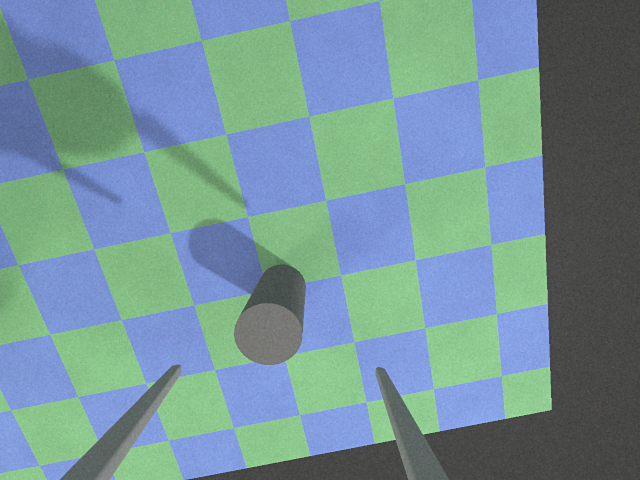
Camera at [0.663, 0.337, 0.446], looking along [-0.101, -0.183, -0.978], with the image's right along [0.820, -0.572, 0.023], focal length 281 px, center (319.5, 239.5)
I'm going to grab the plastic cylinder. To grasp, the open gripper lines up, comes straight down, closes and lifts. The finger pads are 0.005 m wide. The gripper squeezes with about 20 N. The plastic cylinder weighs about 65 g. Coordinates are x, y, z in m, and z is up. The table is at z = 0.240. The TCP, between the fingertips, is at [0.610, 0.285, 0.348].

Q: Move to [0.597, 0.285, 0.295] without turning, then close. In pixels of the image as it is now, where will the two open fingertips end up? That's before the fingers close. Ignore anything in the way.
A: [207, 321] and [338, 323]

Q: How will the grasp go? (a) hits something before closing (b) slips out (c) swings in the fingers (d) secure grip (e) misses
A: d

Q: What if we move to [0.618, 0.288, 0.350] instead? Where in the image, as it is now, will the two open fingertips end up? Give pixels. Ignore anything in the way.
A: [191, 357] and [391, 359]

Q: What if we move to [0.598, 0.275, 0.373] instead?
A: [138, 462] and [379, 463]

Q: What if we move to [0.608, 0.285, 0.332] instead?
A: [194, 347] and [363, 349]

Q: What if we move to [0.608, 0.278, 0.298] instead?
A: [228, 321] and [361, 323]
